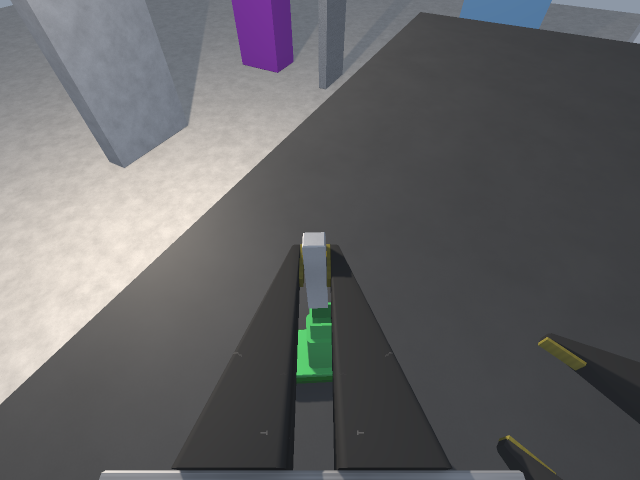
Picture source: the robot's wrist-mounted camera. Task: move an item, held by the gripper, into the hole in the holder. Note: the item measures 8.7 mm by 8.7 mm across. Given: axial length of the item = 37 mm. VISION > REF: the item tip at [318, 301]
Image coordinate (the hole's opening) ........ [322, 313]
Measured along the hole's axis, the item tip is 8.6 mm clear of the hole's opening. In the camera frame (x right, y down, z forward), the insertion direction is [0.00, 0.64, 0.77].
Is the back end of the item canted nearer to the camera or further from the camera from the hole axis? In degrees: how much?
Further, 10°

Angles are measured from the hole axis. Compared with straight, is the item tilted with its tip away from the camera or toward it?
It's tilted with its tip toward the camera.

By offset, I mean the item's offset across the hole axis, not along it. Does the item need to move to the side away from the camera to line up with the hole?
No

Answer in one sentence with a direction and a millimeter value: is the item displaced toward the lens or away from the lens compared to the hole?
It is displaced 2.0 mm away from the lens.

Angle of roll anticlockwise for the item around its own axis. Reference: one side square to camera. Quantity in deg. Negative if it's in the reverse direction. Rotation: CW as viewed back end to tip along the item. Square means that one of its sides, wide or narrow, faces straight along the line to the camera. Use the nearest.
-4

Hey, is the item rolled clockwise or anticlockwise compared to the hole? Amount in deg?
Clockwise, 3°

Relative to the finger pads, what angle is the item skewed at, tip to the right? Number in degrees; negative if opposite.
2

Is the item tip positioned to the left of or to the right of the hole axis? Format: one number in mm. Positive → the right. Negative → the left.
-1.7

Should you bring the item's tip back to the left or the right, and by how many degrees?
The left, 2°

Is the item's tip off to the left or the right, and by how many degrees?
The right, 2°
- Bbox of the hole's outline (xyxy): [311, 304, 332, 323]
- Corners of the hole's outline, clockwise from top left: [311, 305], [331, 304], [332, 322], [312, 323]
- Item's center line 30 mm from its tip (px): [314, 252]
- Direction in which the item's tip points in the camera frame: [0.04, 0.76, 0.64]
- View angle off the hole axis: 27°
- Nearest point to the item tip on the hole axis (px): [322, 305]
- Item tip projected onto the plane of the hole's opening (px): [318, 310]
